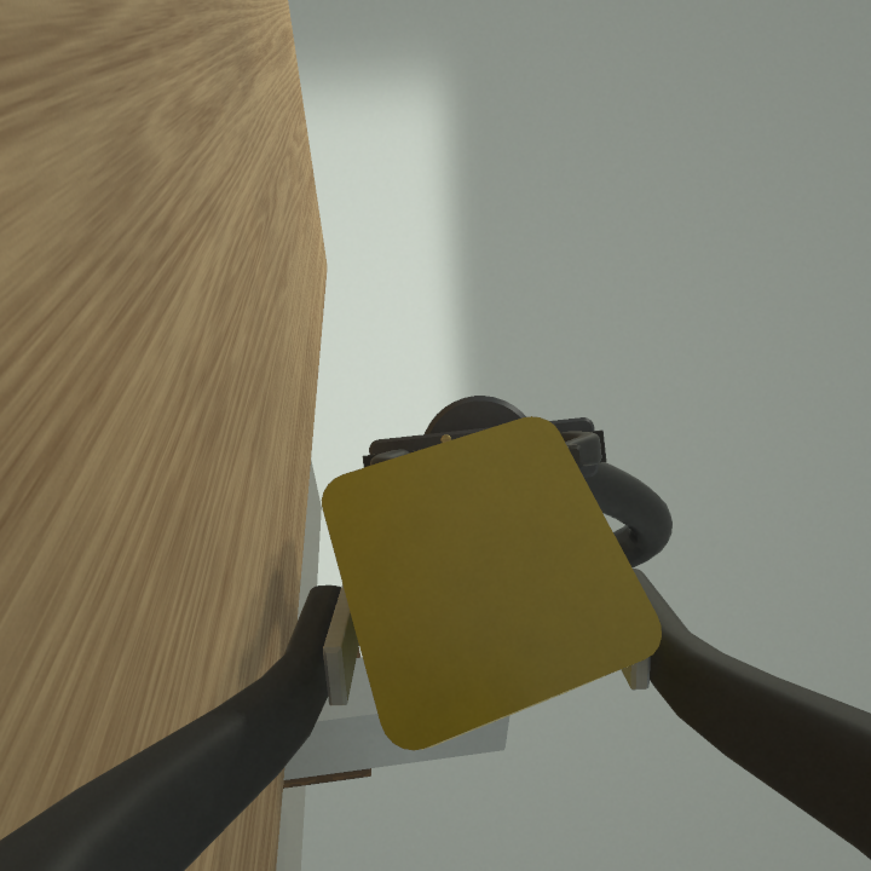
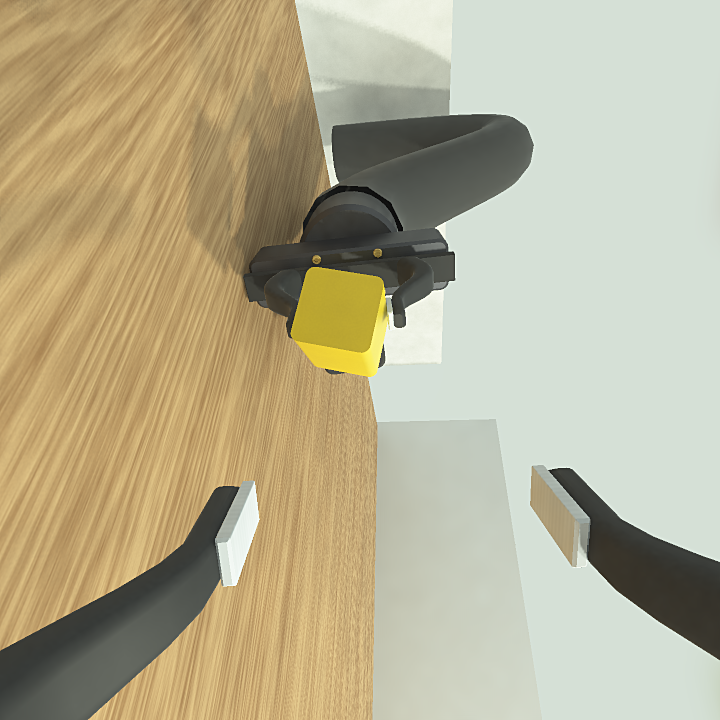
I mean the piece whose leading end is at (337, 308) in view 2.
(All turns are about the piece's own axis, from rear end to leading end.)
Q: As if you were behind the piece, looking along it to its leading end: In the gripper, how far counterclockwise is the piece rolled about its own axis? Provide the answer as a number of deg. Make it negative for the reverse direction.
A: 17
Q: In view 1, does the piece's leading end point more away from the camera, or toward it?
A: Away
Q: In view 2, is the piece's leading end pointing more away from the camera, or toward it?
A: Toward
